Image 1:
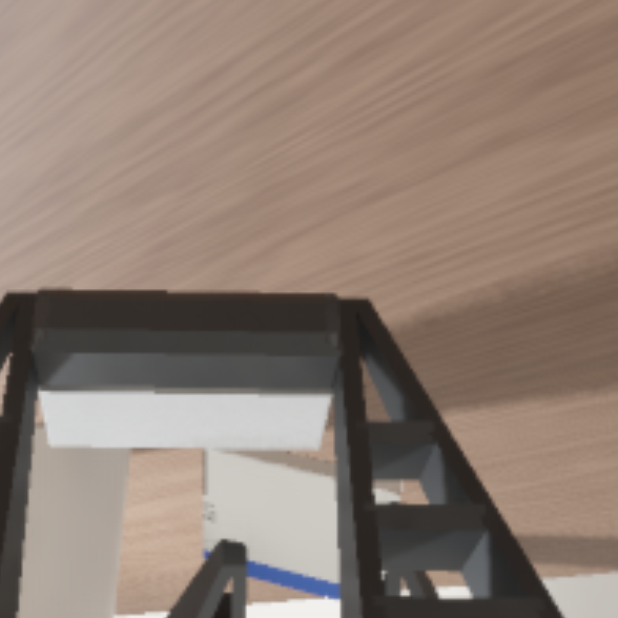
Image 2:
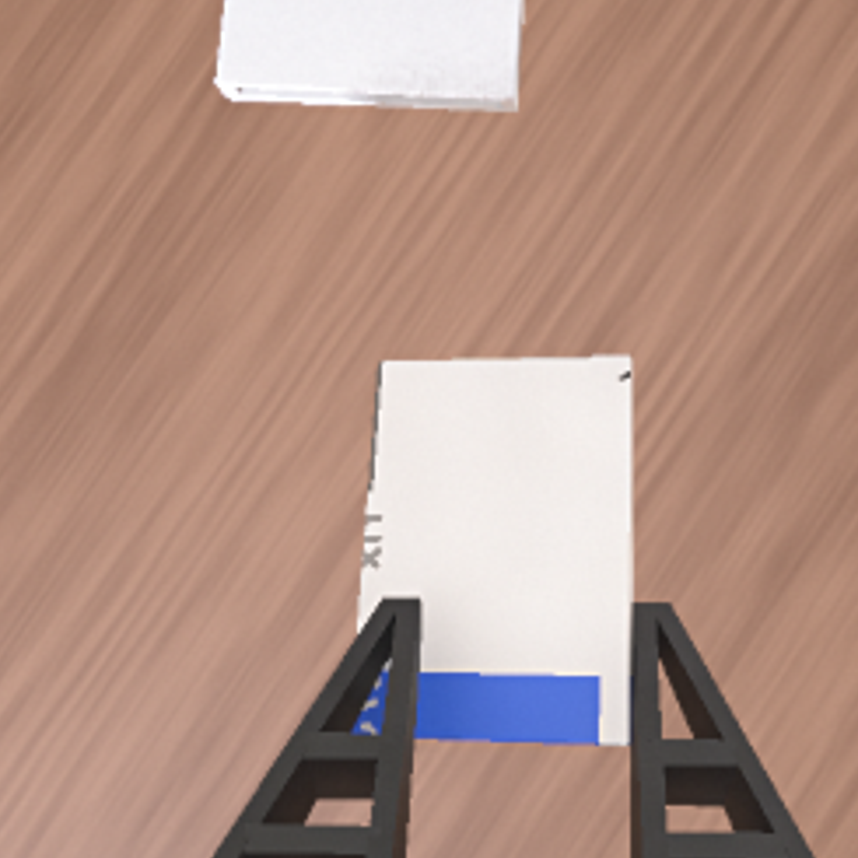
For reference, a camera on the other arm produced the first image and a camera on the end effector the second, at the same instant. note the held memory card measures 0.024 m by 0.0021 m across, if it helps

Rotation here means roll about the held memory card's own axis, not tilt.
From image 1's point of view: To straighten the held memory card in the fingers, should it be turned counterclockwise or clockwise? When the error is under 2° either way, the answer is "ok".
counterclockwise
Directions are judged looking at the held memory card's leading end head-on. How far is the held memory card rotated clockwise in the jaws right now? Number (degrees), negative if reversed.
14
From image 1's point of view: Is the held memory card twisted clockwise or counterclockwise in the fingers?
clockwise
